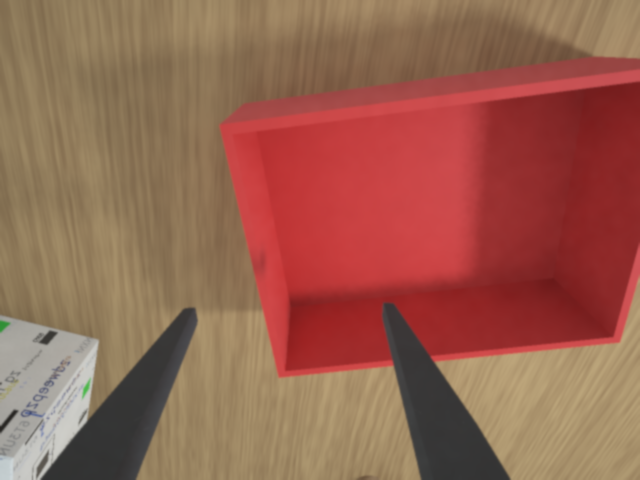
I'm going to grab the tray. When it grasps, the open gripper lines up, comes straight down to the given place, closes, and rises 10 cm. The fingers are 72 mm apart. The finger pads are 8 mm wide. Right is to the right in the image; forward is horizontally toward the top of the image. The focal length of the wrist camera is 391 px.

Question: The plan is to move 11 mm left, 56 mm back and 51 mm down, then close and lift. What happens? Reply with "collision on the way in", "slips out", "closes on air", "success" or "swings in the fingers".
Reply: collision on the way in

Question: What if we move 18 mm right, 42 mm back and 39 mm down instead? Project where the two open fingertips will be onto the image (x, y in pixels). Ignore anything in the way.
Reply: (262, 331) and (399, 327)

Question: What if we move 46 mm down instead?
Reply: (221, 256) and (367, 252)
